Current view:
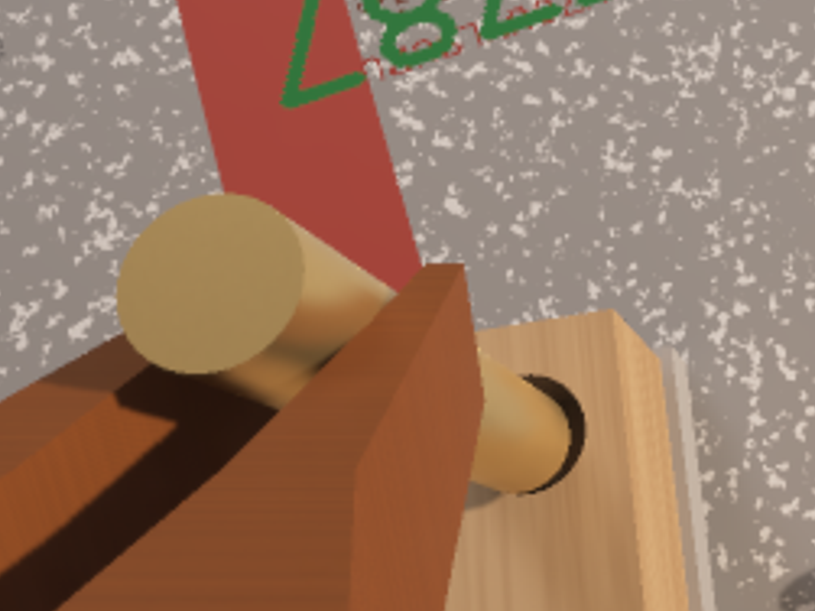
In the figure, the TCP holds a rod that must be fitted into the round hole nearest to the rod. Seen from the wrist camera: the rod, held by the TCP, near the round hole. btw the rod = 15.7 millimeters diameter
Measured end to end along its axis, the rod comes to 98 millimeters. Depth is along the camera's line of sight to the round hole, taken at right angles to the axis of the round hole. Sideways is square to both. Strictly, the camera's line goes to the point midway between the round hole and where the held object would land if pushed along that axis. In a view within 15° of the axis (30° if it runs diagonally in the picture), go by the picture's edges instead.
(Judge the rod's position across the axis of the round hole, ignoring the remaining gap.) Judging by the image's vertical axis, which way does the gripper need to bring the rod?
Up
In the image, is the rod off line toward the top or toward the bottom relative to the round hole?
Toward the bottom
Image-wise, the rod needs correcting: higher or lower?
Higher
